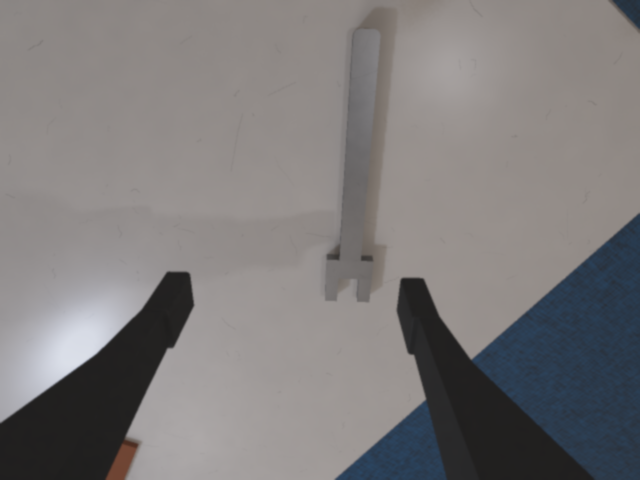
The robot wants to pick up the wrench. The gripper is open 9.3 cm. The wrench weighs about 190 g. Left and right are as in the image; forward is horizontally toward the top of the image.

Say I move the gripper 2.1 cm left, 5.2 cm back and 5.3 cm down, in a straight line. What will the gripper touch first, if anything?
Nothing

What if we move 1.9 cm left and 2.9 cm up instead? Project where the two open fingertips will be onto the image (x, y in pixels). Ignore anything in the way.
(123, 329) and (362, 335)

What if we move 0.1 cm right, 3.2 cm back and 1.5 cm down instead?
(210, 326) and (389, 331)

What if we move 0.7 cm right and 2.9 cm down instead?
(222, 259) and (402, 264)

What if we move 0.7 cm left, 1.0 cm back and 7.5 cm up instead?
(103, 452) and (410, 460)

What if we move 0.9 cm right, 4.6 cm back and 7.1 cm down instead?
(246, 289) and (388, 293)

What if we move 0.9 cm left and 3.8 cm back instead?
(184, 355) and (373, 360)

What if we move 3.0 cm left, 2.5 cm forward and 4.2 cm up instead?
(59, 294) and (335, 301)

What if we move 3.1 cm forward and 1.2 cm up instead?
(173, 238) and (409, 244)
